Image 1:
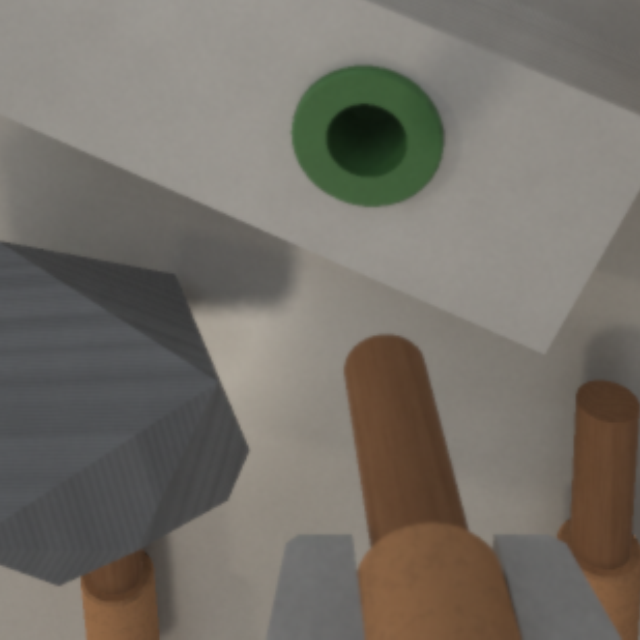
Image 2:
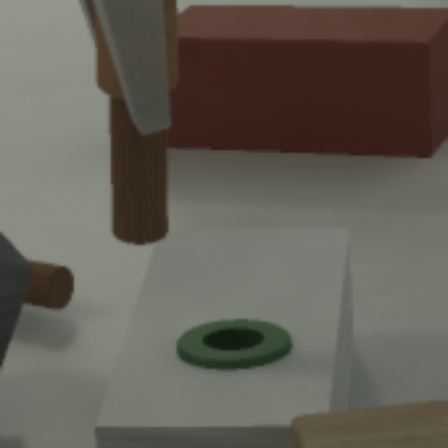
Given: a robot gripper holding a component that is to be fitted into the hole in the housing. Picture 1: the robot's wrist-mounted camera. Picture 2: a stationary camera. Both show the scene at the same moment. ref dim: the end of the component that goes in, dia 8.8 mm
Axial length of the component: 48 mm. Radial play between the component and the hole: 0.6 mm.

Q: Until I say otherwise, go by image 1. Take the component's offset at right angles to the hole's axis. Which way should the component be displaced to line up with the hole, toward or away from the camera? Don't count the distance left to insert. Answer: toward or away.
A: toward

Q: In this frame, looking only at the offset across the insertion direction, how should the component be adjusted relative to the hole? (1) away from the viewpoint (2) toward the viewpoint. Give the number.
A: 2

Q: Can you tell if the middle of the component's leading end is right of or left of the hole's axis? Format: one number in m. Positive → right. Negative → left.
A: 0.0046

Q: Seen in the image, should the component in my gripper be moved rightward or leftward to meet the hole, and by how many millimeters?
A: Leftward, 4.6 mm

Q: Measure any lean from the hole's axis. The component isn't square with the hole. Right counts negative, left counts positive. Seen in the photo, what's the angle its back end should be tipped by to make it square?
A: 10.8°

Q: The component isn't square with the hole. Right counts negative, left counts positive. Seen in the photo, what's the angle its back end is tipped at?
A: -10.8°

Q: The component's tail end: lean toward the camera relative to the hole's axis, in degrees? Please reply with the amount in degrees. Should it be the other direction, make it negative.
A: 0.7
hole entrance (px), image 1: (366, 141)
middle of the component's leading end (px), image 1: (384, 369)
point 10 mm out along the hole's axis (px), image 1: (360, 182)
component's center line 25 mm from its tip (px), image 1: (426, 570)
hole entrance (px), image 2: (233, 339)
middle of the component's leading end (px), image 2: (140, 231)
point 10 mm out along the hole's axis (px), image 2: (230, 281)
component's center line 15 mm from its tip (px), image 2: (138, 146)
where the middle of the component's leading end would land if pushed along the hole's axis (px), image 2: (149, 360)
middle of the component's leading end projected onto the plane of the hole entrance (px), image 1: (393, 251)

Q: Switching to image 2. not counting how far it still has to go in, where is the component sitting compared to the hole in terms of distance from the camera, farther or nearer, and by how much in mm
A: nearer, 7.4 mm

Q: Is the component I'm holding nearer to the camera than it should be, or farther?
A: It's nearer than it should be.
